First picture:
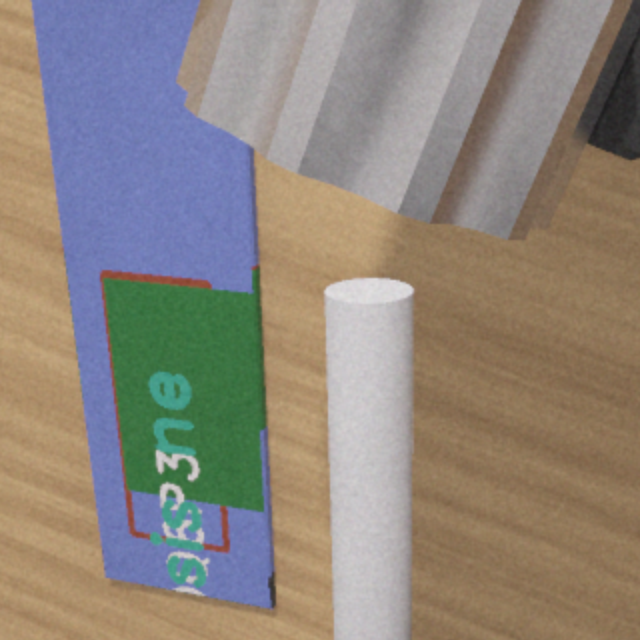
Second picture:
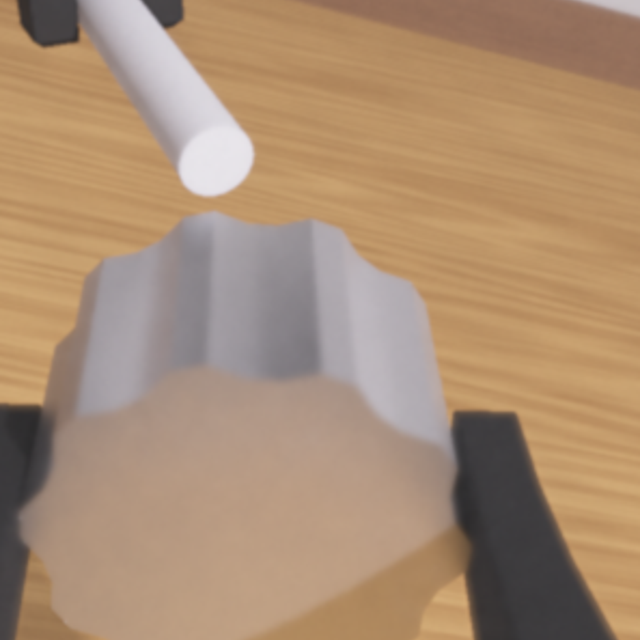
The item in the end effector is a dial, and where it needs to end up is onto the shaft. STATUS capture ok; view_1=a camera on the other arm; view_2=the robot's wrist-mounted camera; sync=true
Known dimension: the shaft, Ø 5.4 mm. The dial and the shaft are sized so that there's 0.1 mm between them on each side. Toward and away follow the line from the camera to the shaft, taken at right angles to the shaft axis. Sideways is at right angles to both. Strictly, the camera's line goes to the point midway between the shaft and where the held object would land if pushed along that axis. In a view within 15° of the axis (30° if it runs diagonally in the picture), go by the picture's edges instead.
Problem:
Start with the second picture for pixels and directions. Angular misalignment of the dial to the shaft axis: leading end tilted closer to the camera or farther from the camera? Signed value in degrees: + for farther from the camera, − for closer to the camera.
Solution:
11
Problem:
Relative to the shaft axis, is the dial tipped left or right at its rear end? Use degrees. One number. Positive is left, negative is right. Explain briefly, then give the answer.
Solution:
Leading end at [245, 373]
10 mm back along its center line: [245, 468]
If it were straight, that would be at [300, 465]
The difference has a component of 48.2 px left
At about 15.1 px/mm, that's 48.2 / 15.1 = 3.2 mm
Its rear end leans asin(3.2 / 10) = 19° that way, so its leading end points right
Answer: 19
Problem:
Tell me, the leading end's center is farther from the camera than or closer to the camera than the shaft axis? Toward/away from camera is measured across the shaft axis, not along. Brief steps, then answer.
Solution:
The second picture: leading end at [245, 373], shaft at [216, 161]
The first picture: leading end at [364, 153], shaft at [369, 290]
Let g be the gap along the axis, d the offset away from the second picture's camera, and s the offset to the right in the second picture
s ≈ -6.4 mm
In the second picture it looks 13.7 mm out along the axis: 0.59 g + 0.81 d + 0.05 s = 13.7
In the first picture it looks 9.5 mm out along the axis: 0.96 g + 0.25 d - 0.13 s = 9.5
Solving: g = 5.6 mm, d = 13.2 mm
Answer: Farther
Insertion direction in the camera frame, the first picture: [0.03, 0.90, 0.43]
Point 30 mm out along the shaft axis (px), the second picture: [417, 441]
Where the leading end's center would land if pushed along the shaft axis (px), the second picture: [219, 328]
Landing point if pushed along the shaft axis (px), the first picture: [365, 232]
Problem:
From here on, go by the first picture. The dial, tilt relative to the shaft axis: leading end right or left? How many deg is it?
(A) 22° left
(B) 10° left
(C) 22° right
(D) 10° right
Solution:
A
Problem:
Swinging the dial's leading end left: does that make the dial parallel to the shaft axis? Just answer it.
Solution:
No
